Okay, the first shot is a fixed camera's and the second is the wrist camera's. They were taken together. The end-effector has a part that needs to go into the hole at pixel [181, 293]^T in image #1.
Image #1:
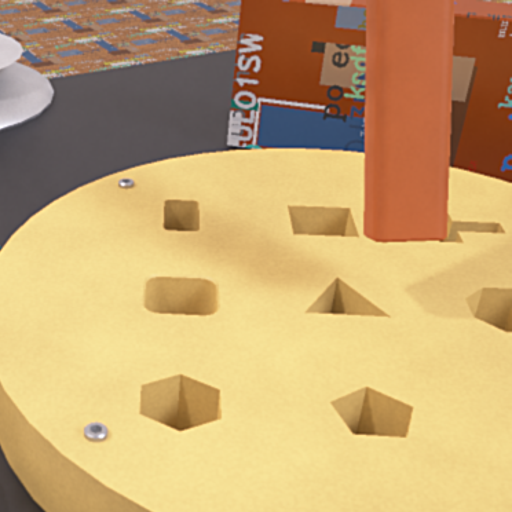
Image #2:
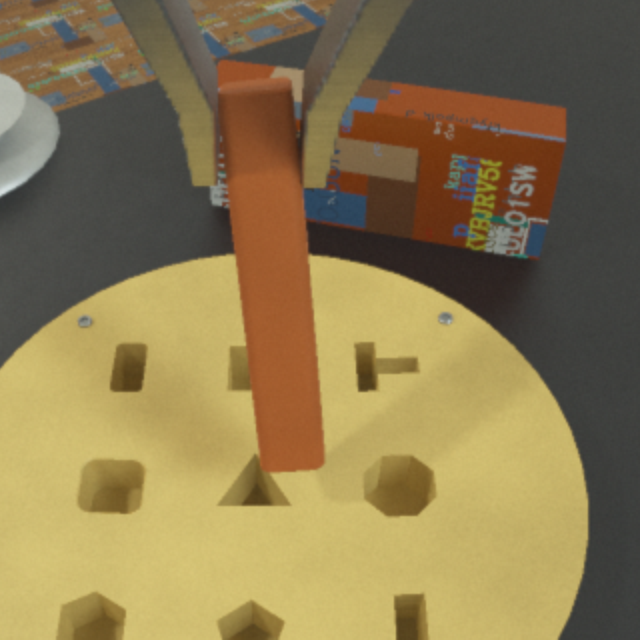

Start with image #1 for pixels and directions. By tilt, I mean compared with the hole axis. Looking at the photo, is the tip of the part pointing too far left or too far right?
It's pointing too far right.
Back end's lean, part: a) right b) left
b
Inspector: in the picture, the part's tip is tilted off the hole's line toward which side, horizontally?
Right
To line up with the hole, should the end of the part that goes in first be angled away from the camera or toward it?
away
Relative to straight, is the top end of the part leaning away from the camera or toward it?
It leans 22 degrees away from the camera.
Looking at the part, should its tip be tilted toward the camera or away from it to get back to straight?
away
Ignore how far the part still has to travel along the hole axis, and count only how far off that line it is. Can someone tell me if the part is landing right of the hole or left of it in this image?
It's landing right of it.
